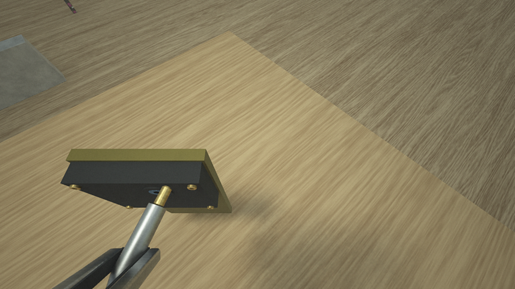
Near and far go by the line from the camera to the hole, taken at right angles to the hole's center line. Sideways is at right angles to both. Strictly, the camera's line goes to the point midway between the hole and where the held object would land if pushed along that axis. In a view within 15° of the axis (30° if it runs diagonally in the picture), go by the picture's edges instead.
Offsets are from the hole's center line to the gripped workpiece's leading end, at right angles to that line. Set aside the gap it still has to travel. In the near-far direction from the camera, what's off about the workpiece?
It's too near the camera.
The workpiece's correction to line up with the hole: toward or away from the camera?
Away
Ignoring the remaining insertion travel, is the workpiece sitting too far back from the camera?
No.
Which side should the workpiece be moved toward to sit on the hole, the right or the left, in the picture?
left
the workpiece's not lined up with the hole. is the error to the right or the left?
to the right
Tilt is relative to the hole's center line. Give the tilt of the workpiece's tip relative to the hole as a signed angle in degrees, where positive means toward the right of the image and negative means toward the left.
+14.8°
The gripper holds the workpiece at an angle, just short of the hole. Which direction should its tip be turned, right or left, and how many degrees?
Left, 14.8 degrees
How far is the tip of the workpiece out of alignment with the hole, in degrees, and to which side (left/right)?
14.8 degrees, right
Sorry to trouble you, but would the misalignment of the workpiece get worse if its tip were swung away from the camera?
No
